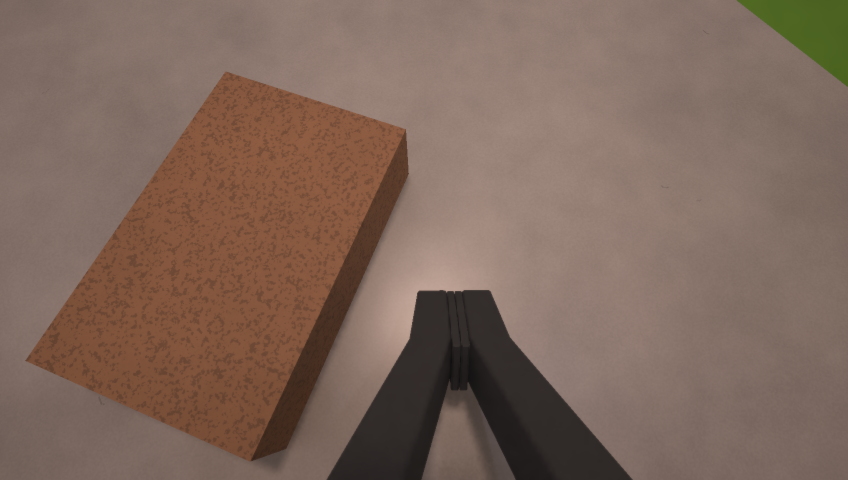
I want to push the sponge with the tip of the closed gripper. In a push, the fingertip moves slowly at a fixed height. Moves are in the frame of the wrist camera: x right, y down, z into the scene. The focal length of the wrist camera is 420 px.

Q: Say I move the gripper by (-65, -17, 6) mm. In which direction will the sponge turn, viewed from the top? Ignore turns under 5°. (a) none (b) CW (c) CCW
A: a
